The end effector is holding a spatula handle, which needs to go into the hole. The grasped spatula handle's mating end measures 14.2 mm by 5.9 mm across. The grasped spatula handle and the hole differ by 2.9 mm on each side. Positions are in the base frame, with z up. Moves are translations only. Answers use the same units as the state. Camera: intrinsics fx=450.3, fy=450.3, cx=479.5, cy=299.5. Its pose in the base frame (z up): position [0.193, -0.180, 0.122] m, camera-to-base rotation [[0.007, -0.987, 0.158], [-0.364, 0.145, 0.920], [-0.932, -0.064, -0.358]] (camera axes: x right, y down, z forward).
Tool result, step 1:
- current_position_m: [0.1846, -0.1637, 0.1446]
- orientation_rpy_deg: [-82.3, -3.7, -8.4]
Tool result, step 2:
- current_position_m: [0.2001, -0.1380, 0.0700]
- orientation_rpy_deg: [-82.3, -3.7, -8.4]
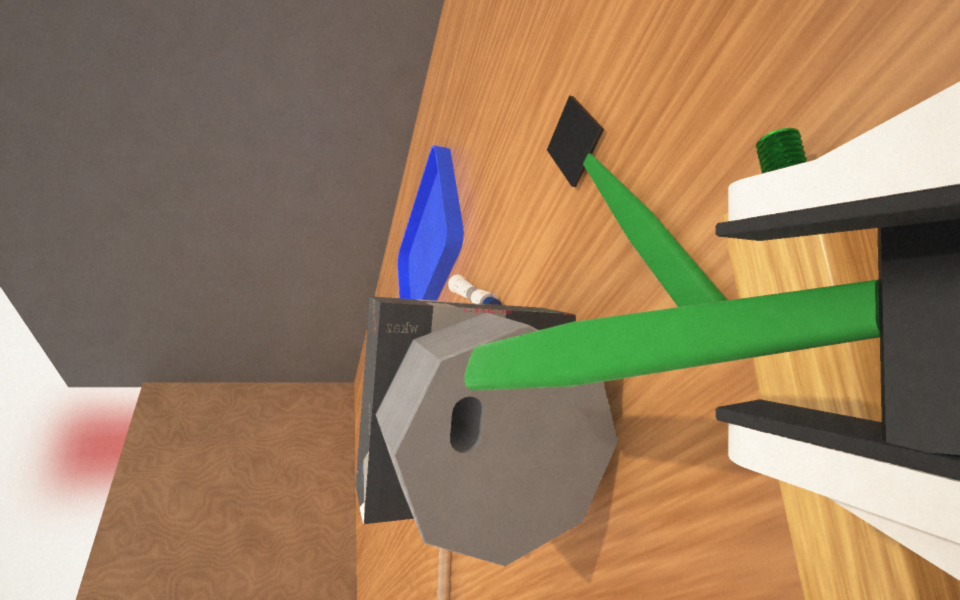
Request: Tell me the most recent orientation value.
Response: [-82.3, -3.7, -8.4]

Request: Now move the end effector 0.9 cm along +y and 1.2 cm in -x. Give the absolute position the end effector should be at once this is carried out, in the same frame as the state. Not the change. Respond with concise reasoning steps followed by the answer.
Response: Now at [0.2001, -0.1380, 0.0700]
Move by [-0.0120, 0.0090, 0.0000]
x: 0.2001 - 0.0120 = 0.1881
y: -0.1380 + 0.0090 = -0.1290
z: 0.0700 + 0.0000 = 0.0700
Answer: [0.1881, -0.1290, 0.0700]

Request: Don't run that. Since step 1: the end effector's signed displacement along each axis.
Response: [0.0155, 0.0257, -0.0746]

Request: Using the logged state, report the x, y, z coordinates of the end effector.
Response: [0.2001, -0.1380, 0.0700]
